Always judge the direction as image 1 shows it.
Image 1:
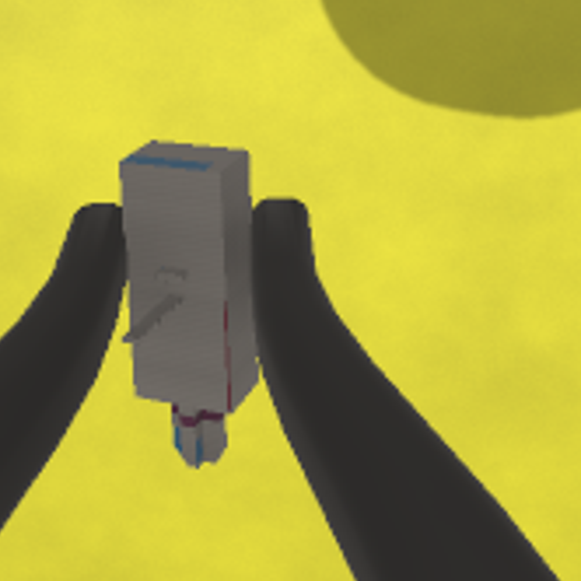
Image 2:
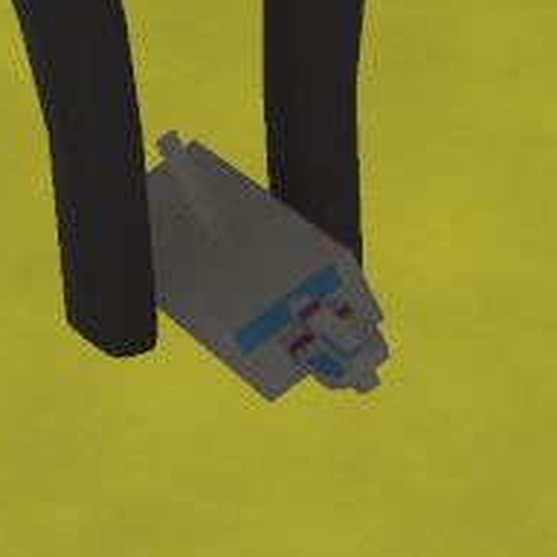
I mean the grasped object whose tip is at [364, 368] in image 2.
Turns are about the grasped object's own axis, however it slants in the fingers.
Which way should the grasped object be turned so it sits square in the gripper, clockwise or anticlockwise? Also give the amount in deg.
anticlockwise, 22.9 degrees
